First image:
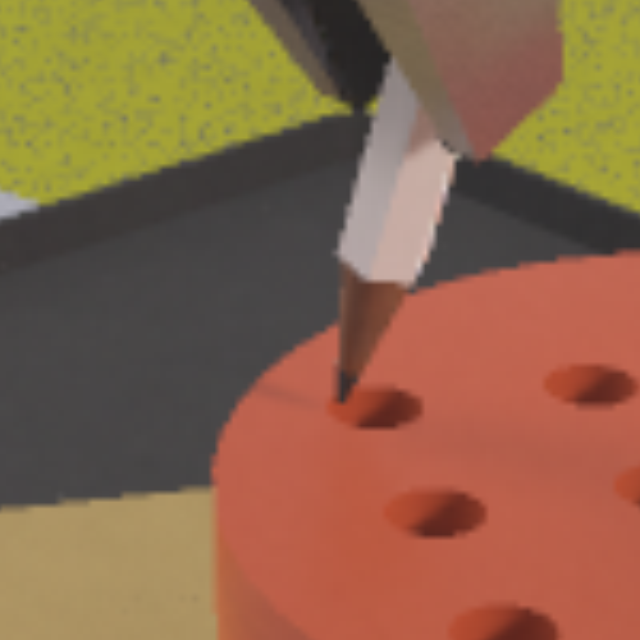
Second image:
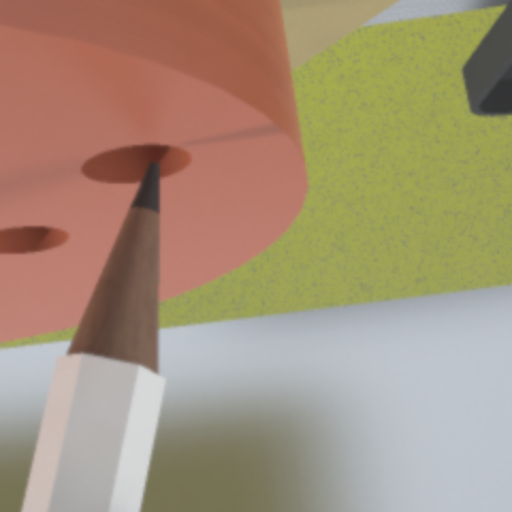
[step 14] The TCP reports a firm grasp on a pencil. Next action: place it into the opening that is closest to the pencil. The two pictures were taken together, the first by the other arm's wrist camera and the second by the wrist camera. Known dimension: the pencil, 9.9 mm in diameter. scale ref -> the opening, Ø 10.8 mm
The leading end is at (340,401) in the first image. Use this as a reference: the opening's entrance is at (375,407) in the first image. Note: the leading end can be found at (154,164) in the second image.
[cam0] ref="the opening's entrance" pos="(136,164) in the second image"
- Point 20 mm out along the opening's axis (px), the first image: (377,236)
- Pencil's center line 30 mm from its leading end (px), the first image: (405,173)
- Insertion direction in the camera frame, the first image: [-0.02, 0.81, 0.59]
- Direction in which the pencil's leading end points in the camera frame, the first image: [-0.24, 0.64, 0.73]
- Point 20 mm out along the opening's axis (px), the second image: (159,368)
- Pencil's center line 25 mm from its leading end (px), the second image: (98,428)
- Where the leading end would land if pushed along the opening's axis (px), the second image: (153,149)
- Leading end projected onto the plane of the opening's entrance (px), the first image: (340,413)

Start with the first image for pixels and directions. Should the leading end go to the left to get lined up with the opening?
No

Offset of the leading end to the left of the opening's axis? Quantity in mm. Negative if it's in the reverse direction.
3.8

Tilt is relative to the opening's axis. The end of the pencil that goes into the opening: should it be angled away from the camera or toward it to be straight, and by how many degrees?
Toward the camera, 12.5°

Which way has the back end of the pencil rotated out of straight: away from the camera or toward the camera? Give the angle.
Toward the camera, 12.5°

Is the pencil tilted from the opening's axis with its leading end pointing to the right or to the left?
Left

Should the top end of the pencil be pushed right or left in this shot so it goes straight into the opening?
Left.

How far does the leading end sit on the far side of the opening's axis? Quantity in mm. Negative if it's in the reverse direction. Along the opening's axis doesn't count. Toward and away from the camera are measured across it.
-1.6

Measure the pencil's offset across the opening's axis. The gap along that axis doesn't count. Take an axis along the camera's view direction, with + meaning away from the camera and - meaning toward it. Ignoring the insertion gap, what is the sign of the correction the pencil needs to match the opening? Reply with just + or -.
+

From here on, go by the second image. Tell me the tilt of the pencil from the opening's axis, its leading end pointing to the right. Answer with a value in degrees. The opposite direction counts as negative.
17.7

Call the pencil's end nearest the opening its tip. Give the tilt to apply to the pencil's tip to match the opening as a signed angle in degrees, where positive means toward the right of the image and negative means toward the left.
-17.7°
